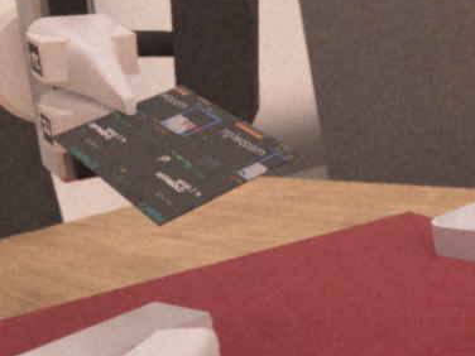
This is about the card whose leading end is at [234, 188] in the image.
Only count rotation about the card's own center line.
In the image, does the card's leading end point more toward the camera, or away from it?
toward
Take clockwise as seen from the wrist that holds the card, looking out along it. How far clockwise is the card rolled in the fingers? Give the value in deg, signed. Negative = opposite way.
14
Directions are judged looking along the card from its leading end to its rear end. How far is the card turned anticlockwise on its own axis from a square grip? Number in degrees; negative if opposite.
14
